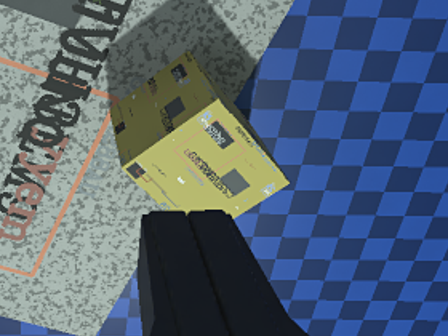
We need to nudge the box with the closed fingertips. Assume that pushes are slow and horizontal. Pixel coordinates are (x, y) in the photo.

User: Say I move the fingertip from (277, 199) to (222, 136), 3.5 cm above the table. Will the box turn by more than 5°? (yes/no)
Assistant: yes
